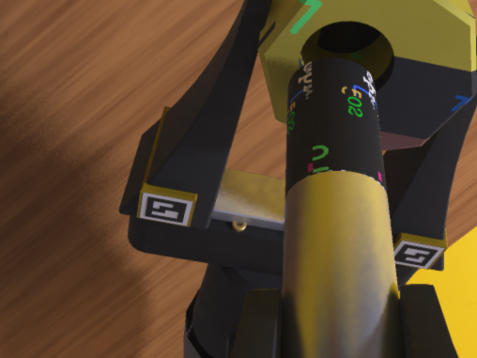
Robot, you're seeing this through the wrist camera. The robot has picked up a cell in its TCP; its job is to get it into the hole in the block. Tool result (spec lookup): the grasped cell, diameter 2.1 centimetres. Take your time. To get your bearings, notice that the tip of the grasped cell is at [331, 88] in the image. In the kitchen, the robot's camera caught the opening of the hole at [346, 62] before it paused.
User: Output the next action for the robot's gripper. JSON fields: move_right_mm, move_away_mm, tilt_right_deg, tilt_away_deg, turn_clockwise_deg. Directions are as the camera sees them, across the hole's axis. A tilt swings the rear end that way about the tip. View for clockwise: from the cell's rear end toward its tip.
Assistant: {"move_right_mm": 4.0, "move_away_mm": -5.6, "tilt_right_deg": 0, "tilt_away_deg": -10, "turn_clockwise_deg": 0}
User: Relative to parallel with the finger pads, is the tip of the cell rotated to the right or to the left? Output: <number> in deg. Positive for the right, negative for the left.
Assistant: -0.6
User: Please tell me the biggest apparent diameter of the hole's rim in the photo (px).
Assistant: 95 px
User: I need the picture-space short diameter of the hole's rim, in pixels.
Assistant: 80 px
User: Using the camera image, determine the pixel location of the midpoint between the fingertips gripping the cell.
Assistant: [340, 296]
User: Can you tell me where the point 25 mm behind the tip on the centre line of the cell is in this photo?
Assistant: [334, 171]
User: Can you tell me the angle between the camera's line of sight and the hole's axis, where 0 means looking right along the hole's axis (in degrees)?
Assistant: 33.1 deg
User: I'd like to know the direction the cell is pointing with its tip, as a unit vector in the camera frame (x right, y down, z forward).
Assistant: [-0.03, -0.69, 0.72]
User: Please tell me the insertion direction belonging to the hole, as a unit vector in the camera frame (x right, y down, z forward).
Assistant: [-0.02, -0.57, 0.82]
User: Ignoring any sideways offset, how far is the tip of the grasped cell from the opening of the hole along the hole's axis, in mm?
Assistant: 3 mm
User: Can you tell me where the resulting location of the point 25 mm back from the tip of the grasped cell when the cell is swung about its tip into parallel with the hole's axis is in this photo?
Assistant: [333, 158]
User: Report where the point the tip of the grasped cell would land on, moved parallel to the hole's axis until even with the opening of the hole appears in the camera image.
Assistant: [331, 82]
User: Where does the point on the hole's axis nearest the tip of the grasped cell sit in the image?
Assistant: [347, 68]
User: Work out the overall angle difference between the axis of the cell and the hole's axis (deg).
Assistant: 9.5 deg
